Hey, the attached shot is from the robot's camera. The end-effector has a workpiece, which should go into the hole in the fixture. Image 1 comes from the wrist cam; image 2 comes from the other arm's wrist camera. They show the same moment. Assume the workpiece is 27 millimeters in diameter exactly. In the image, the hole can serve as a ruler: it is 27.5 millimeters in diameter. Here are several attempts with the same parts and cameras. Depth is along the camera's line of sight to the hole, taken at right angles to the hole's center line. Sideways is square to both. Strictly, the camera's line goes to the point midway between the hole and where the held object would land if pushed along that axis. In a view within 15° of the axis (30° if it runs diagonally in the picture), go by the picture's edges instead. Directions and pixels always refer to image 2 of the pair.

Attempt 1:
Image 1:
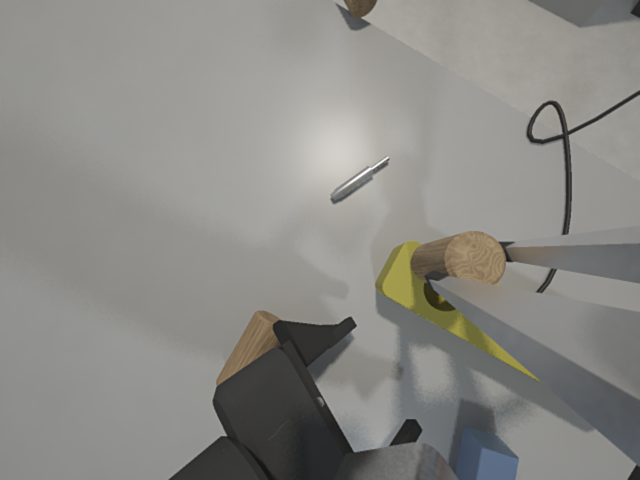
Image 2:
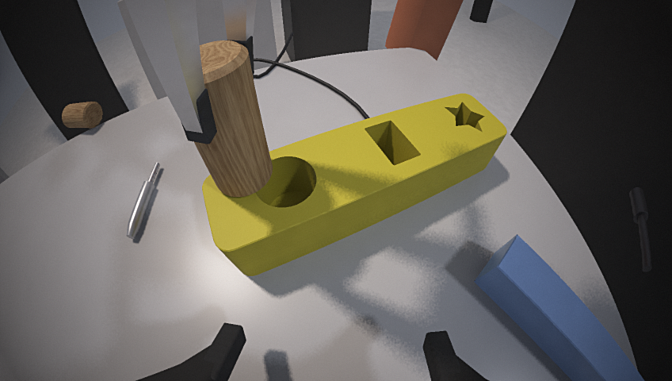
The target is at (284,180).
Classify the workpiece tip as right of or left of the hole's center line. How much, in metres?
left, 0.0163 m

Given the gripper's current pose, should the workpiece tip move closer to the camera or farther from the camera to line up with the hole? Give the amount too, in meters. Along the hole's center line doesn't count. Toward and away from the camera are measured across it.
closer, 0.0105 m
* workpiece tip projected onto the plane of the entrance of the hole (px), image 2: (244,174)
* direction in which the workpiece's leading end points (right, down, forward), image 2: [-0.03, 0.56, 0.83]

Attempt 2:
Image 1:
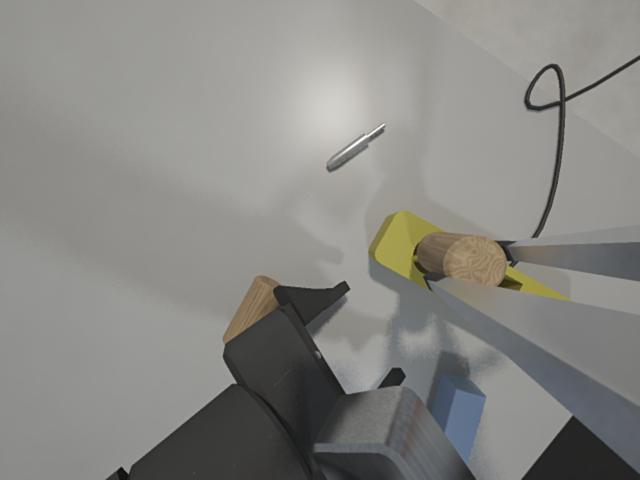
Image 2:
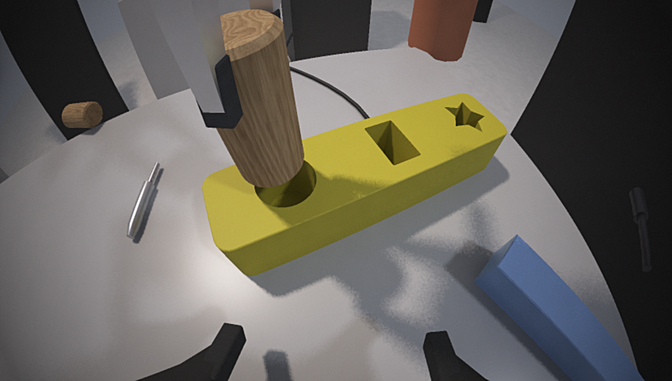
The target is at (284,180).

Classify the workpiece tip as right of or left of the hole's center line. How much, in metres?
left, 0.0034 m

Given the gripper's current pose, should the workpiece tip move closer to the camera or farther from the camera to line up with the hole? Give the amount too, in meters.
closer, 0.0025 m
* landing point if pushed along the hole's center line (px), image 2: (276,177)
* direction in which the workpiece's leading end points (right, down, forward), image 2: [0.01, 0.48, 0.88]

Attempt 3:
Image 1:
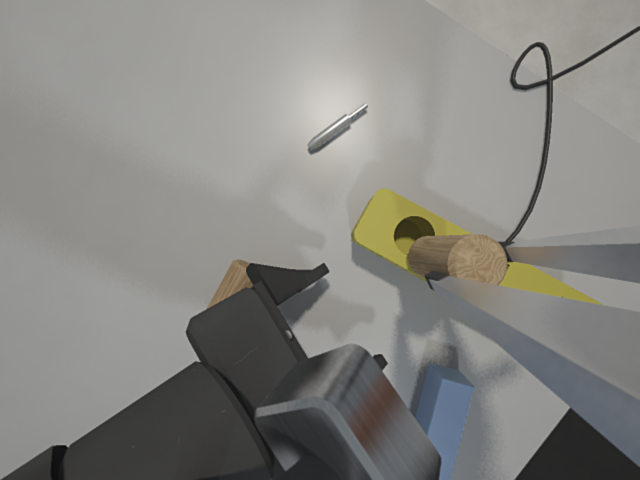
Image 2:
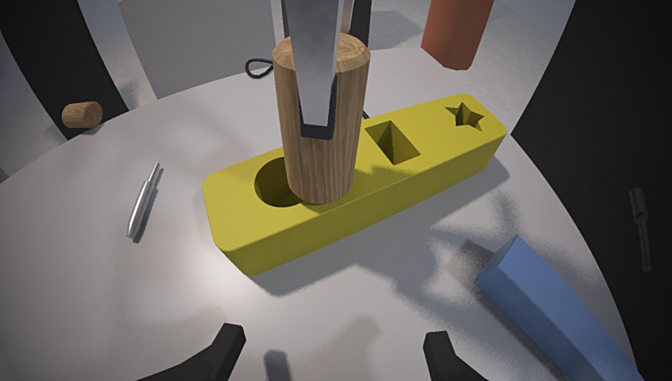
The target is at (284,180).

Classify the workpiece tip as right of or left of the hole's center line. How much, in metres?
right, 0.0149 m

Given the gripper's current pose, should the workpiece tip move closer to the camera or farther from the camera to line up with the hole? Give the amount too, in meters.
farther, 0.0043 m
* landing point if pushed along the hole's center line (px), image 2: (320,182)
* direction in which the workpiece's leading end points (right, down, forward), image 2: [-0.05, 0.59, 0.80]
